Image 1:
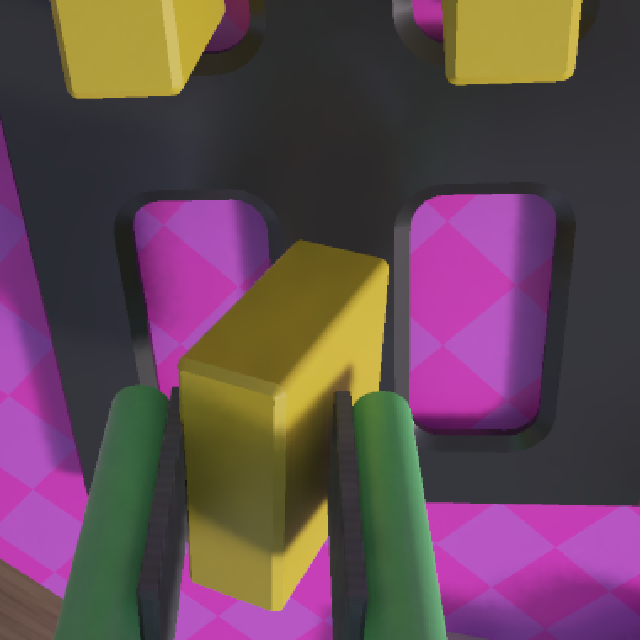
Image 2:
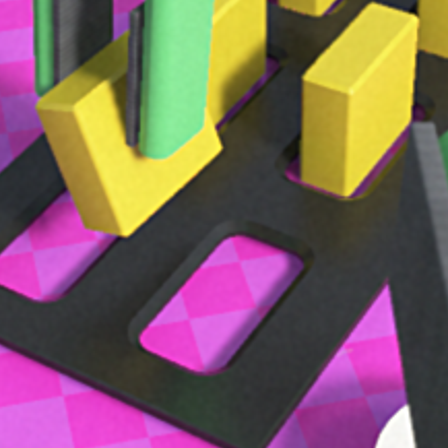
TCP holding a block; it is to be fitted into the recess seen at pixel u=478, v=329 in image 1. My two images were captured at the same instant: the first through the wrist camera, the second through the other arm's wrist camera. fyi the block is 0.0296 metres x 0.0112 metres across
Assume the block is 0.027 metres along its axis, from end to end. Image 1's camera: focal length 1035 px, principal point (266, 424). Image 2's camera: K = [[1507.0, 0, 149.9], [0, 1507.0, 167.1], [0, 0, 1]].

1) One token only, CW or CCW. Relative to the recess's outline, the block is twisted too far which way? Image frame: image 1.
CW
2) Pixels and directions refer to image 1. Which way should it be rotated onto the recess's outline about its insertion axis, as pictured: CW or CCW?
CCW
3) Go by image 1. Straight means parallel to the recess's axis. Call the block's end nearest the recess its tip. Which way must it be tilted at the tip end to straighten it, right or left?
left
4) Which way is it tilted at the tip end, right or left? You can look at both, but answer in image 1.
right
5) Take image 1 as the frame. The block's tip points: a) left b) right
b
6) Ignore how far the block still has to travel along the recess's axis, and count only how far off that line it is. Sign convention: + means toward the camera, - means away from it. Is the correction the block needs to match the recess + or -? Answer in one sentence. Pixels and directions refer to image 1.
The correction is -.
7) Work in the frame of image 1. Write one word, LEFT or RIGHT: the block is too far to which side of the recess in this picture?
LEFT
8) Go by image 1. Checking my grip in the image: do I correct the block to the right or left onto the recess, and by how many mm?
Right, 17 mm
